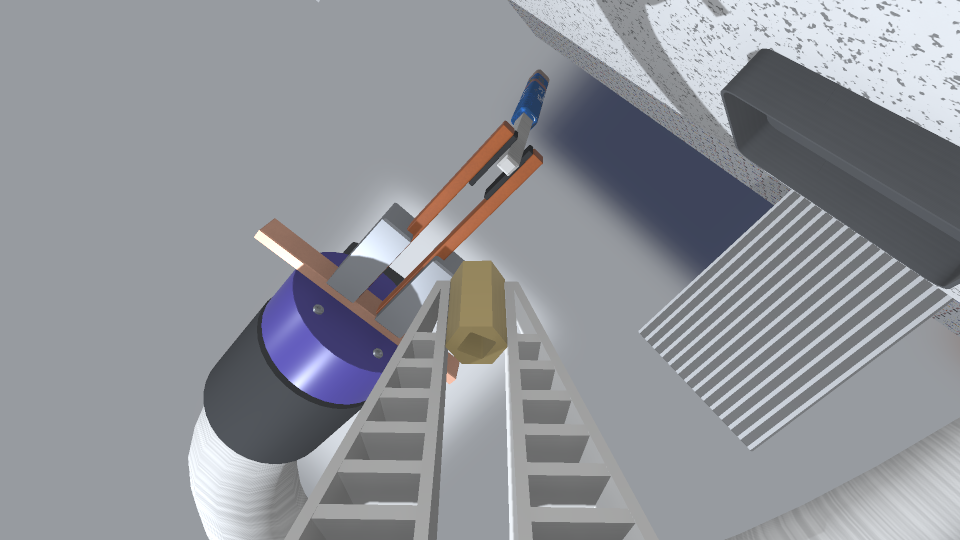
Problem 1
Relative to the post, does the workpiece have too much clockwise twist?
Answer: No.
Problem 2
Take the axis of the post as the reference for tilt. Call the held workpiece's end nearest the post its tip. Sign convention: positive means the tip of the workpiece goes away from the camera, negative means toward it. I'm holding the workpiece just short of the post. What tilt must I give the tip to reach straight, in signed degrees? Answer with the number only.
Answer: 2
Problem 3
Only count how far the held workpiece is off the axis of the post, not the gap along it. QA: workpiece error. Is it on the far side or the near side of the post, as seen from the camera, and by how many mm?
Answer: Far side, 4.1 mm
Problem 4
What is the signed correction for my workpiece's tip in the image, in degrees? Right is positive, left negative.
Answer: 11°
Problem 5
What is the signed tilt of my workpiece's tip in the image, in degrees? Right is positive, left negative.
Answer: -11°
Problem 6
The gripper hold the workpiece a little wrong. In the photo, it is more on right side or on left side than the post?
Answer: Right side
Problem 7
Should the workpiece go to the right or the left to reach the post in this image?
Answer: The left
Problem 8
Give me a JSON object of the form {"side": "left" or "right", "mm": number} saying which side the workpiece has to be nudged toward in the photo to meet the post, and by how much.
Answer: {"side": "left", "mm": 2.6}
